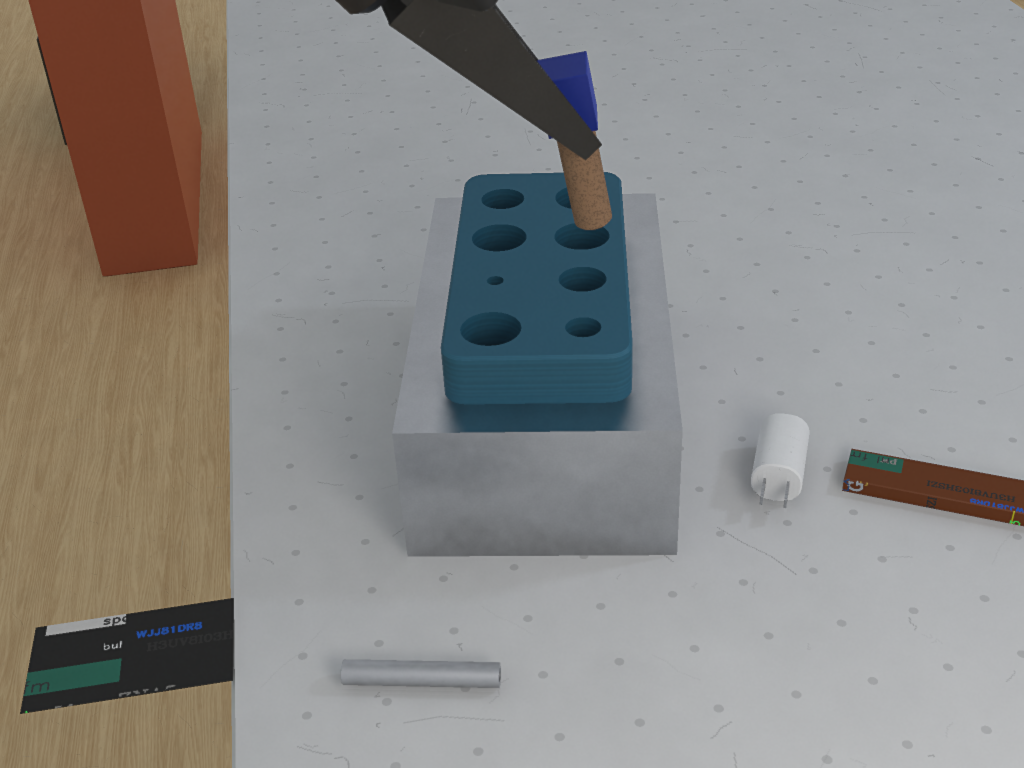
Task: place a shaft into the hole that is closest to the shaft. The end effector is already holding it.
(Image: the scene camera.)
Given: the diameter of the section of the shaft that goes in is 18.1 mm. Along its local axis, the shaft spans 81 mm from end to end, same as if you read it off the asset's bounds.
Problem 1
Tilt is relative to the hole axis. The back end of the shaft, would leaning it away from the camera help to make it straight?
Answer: Yes
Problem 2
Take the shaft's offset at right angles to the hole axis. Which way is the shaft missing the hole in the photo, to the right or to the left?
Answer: It's missing it to the right.
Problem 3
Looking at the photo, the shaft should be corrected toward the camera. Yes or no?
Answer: No
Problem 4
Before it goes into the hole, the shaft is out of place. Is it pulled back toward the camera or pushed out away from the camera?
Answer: Pulled back
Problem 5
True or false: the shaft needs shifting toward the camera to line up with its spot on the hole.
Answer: False
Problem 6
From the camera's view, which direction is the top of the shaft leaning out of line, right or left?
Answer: Left
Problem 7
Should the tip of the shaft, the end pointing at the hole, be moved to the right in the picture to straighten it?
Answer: No
